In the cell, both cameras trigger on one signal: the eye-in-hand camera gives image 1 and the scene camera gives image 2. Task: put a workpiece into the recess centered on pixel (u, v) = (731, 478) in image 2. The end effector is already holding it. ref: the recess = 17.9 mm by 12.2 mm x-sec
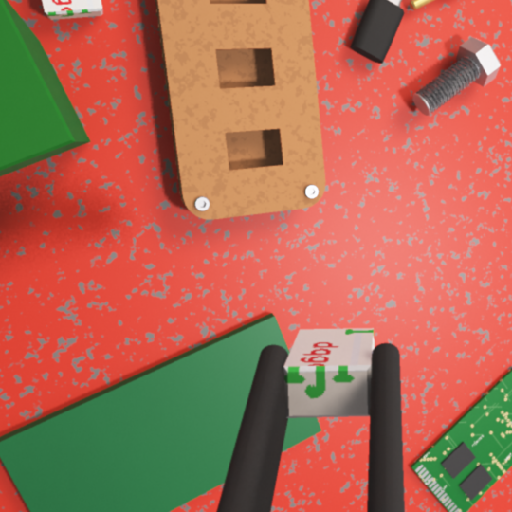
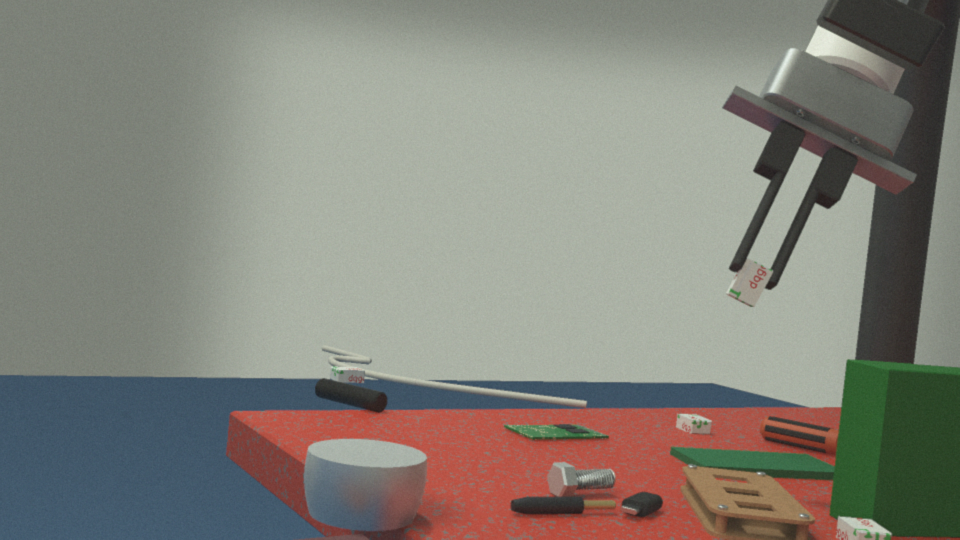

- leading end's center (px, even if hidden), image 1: (337, 349)
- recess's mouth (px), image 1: (254, 149)
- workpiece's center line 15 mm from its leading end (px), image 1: (331, 376)
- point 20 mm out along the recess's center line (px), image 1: (267, 149)
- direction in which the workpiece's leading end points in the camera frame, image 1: [-0.02, -0.16, 0.99]
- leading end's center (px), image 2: (739, 301)
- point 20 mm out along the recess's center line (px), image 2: (735, 440)
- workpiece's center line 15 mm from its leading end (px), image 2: (752, 276)
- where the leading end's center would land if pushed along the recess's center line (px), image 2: (722, 461)
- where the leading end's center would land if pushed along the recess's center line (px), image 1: (258, 273)

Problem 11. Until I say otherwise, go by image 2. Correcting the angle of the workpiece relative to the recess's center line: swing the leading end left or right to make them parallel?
right

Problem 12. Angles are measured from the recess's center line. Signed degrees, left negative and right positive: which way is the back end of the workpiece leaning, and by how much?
+21°

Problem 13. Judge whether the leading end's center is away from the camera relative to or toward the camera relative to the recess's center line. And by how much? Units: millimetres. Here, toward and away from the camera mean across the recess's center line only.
away, 41.2 mm

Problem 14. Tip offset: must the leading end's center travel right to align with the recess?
yes

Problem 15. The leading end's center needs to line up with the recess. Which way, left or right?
right

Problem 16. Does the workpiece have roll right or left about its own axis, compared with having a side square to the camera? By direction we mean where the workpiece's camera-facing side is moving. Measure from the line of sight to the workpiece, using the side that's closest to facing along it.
right
